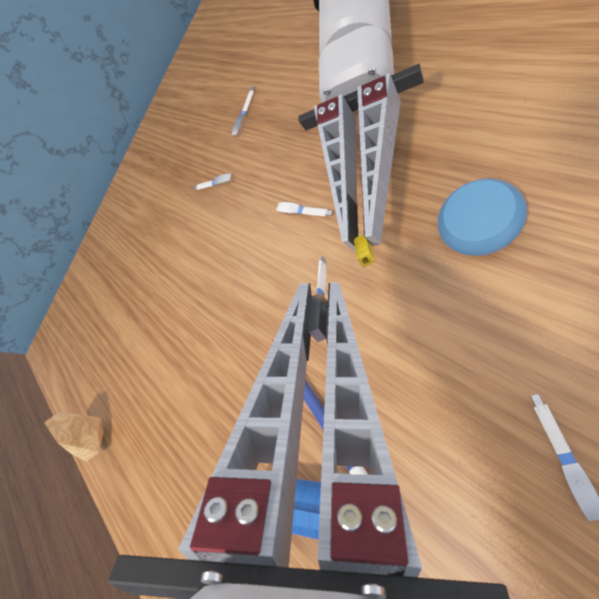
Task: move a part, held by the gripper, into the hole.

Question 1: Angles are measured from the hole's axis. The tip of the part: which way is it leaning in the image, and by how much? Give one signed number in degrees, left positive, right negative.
-3°
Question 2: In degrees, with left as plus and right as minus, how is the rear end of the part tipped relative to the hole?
+3°
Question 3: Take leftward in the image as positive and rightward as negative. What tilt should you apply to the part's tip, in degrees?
3°
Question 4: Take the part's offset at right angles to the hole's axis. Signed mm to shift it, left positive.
-24.8 mm
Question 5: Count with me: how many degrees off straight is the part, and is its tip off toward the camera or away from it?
2 degrees, away from the camera.
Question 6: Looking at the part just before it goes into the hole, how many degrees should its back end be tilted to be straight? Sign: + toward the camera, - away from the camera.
-2°
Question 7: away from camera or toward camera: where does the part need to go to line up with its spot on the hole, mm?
away from camera, 17.9 mm
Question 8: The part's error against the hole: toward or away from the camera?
Toward
